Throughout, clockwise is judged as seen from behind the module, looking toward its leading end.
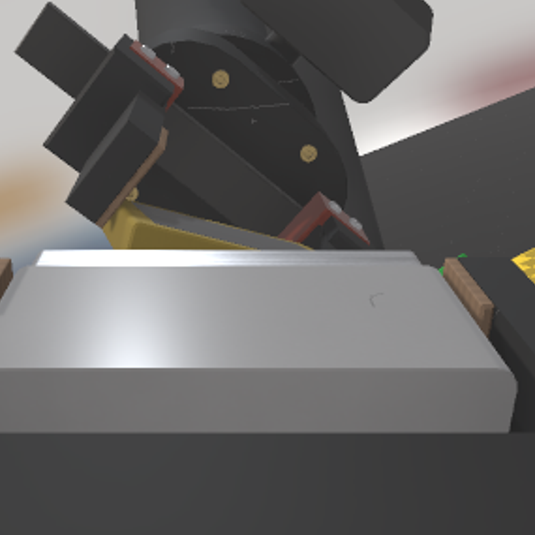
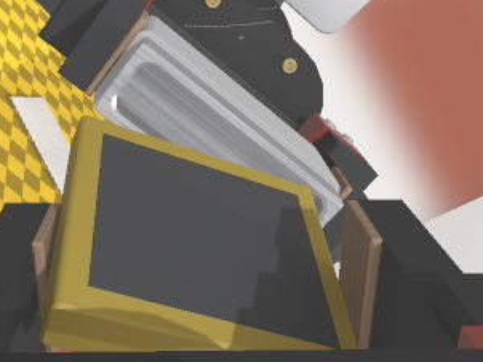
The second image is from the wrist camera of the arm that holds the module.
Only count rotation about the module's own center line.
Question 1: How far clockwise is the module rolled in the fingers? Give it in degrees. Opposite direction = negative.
23
